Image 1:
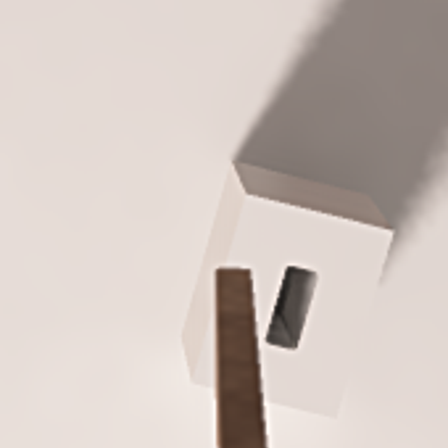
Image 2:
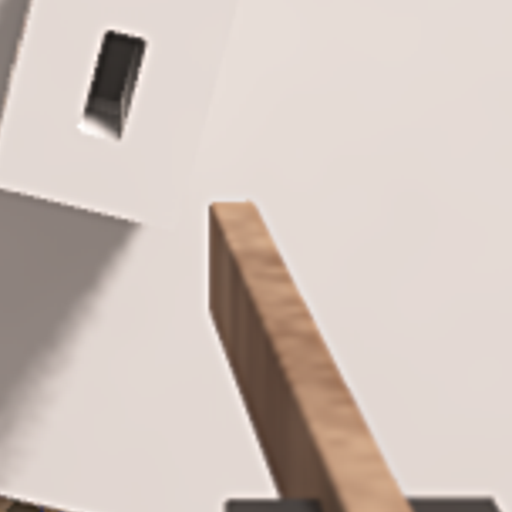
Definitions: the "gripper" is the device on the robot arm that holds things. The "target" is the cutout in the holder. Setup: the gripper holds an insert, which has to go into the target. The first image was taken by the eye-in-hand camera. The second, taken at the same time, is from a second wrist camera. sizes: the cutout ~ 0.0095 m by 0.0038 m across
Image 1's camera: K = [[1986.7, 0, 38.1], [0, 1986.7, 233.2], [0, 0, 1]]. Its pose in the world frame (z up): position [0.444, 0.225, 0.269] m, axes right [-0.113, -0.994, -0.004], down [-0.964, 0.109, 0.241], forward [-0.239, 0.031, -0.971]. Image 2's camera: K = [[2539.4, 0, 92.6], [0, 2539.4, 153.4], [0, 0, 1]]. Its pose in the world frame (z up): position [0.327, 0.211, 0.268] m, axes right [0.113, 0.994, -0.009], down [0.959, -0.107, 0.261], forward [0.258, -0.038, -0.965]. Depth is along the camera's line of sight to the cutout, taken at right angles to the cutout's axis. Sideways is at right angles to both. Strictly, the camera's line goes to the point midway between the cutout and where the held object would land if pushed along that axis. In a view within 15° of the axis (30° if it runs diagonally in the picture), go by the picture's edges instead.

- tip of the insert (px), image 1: (232, 313)
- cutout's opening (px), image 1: (291, 307)
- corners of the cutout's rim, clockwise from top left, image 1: (287, 264), (319, 272), (296, 350), (263, 342)
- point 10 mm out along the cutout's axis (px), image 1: (302, 333)
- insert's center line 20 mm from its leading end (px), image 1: (236, 383)
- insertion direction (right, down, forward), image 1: [0.00, -0.24, 0.97]
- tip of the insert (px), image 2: (232, 259)
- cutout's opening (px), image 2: (113, 85)
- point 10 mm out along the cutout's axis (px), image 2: (112, 114)
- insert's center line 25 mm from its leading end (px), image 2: (275, 358)
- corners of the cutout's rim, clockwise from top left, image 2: (105, 28), (148, 39), (120, 142), (78, 131)
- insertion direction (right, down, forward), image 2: [0.01, -0.26, 0.97]
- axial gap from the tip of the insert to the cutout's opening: 27.1 mm
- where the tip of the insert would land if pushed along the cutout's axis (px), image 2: (218, 166)
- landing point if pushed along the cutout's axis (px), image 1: (210, 245)
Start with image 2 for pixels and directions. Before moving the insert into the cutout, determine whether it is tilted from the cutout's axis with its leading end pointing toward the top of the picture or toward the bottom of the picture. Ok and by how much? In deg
2° down
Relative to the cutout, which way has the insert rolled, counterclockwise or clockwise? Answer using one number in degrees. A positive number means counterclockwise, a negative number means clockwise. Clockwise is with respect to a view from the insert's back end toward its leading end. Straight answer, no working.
15
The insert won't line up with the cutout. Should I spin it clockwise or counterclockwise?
Spin it 15° clockwise.
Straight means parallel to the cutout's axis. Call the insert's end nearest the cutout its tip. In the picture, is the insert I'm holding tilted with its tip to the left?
Yes
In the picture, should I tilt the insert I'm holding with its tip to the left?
No
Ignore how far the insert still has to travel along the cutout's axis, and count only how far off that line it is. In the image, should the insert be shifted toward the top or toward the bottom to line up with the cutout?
Toward the top
